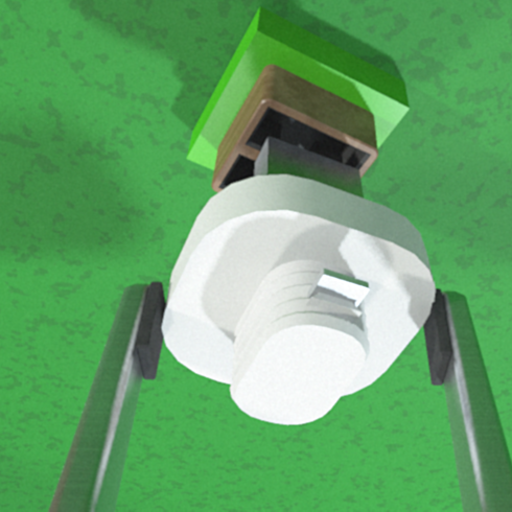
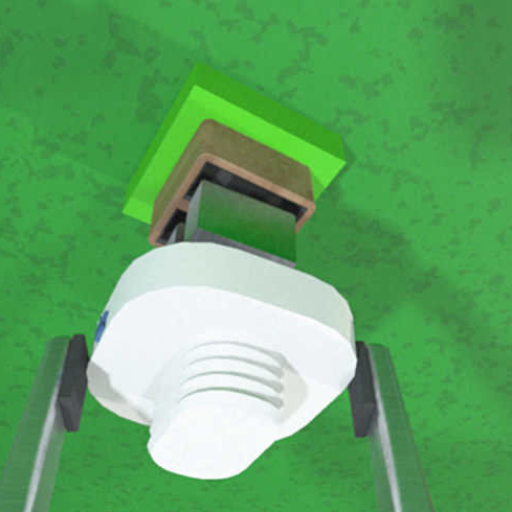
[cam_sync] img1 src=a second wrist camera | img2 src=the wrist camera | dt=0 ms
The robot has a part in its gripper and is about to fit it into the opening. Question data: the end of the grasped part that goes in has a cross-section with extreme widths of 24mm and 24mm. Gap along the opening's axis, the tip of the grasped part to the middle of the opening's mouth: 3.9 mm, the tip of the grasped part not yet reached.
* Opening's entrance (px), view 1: (293, 171)
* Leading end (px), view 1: (294, 187)
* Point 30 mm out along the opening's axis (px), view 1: (289, 257)
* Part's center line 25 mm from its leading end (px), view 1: (295, 254)
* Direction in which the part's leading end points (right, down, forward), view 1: [-0.05, -0.64, 0.77]
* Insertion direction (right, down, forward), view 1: [-0.01, -0.69, 0.72]
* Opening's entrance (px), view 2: (230, 225)
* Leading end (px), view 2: (228, 228)
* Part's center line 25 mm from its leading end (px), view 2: (223, 306)
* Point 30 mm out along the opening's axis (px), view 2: (228, 311)
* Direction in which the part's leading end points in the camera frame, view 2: [0.03, -0.74, 0.67]
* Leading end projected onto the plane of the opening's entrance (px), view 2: (228, 218)
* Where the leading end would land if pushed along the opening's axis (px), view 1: (294, 177)

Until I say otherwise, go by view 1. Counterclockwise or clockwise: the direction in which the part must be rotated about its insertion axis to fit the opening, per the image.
clockwise

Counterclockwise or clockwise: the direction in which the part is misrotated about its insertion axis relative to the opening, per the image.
counterclockwise

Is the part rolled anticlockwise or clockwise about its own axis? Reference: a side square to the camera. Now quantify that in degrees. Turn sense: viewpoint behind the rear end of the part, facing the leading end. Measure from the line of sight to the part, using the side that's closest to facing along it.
25° clockwise

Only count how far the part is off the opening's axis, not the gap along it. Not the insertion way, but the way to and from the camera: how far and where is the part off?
2.1 mm too far from the camera

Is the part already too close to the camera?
No

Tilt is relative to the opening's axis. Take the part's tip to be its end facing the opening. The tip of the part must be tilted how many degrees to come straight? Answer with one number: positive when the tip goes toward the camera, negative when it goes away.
+4°

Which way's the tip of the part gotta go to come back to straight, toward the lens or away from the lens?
Toward

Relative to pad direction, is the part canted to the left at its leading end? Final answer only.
Yes

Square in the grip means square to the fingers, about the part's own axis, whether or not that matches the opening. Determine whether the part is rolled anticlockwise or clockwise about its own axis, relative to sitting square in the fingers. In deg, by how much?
23° clockwise

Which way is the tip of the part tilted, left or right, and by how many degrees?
Left, 2 degrees

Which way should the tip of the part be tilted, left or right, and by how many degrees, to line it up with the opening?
Right, 2 degrees
